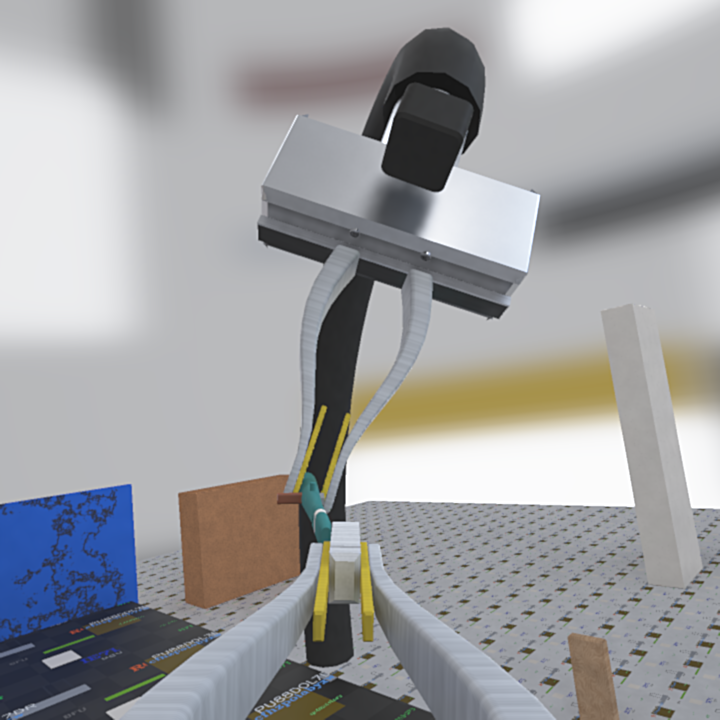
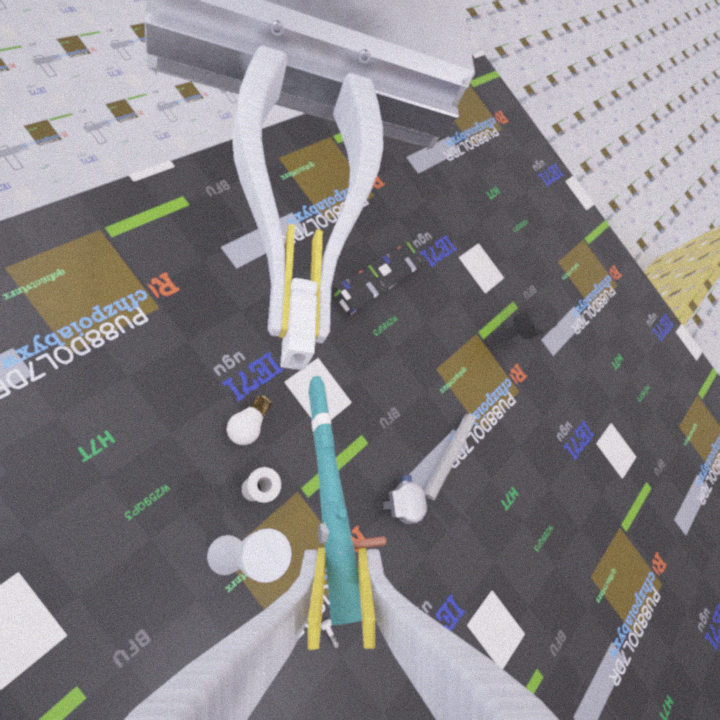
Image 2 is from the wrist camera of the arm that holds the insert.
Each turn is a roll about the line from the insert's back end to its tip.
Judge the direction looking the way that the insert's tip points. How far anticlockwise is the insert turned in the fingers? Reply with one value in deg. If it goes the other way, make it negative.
-16.8
